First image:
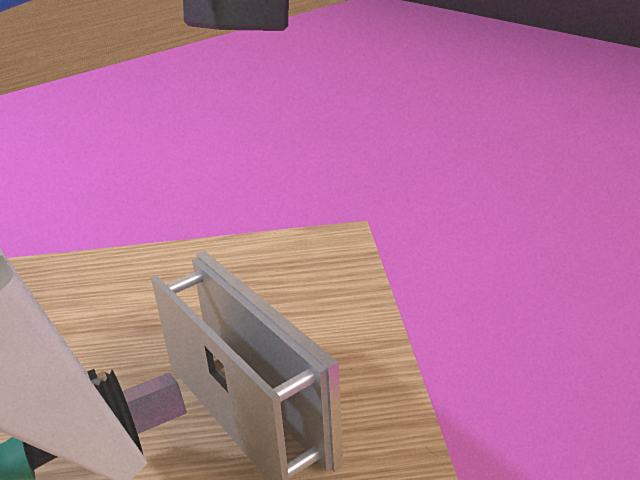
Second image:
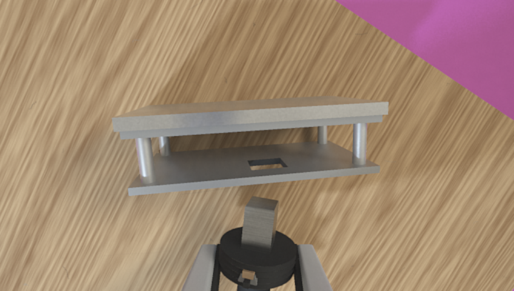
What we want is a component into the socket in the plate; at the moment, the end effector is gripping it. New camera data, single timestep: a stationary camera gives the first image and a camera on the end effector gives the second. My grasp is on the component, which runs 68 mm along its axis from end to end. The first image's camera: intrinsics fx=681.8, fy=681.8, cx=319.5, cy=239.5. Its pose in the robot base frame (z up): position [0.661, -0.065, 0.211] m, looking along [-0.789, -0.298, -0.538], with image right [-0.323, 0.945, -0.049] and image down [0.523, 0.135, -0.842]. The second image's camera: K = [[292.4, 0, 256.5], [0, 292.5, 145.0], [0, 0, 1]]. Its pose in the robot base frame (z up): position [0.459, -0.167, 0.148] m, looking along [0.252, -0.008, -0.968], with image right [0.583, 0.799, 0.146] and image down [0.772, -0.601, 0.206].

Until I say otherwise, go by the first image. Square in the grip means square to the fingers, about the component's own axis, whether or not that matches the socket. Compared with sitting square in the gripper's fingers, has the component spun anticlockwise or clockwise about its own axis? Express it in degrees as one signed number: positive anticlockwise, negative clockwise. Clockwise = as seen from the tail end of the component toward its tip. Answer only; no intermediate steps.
13

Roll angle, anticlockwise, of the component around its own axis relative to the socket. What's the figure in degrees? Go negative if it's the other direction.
21

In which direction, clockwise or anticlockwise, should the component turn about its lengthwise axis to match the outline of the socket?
Clockwise

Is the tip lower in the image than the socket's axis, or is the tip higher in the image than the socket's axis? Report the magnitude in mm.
Lower, 1 mm

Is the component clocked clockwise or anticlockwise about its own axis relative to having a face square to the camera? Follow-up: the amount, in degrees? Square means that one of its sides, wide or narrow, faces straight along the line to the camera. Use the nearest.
Clockwise, 23°

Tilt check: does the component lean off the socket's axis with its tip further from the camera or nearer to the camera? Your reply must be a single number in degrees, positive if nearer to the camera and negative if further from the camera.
6

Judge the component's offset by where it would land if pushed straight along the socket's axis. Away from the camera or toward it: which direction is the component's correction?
Toward the camera.

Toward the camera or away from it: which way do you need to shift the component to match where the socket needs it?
Toward

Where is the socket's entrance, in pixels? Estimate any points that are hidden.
(216, 369)

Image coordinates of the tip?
(178, 392)

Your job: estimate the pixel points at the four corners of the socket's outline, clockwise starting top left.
(204, 345), (223, 365), (228, 393), (209, 373)

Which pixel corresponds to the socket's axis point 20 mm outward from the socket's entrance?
(167, 394)

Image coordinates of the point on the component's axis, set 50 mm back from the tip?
(37, 449)

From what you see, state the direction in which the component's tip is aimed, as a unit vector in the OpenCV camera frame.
[0.87, -0.30, 0.39]

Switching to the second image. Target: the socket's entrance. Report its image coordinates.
(267, 170)

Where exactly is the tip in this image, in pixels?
(262, 202)

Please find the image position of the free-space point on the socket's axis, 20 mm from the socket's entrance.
(268, 215)

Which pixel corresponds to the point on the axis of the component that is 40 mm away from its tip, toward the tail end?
(253, 285)

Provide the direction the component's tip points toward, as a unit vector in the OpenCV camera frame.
[0.10, -0.98, -0.19]

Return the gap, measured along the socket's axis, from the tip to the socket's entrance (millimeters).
15 mm

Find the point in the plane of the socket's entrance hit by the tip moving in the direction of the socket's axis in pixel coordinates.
(261, 168)

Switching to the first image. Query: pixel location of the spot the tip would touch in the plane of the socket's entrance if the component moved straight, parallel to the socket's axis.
(214, 373)

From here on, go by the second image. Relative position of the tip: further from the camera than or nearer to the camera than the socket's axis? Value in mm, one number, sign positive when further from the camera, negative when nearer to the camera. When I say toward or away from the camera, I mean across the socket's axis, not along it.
3

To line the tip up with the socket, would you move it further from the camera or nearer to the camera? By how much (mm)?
Nearer, 3 mm
